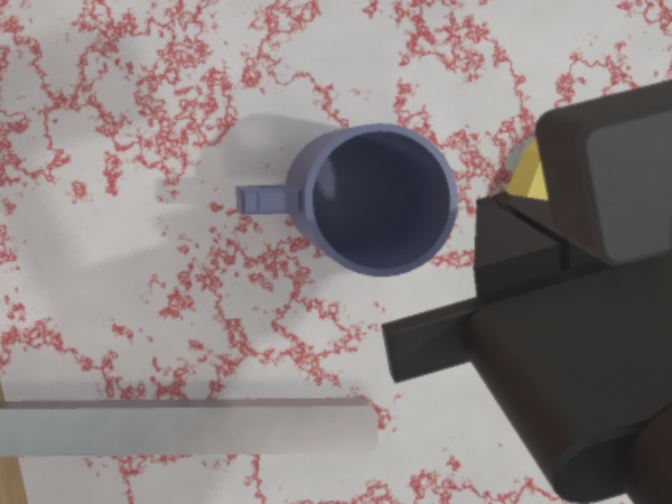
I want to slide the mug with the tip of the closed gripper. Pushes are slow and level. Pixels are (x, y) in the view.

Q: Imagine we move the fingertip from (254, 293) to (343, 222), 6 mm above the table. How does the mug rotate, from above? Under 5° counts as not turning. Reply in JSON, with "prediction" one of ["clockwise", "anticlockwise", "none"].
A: {"prediction": "anticlockwise"}
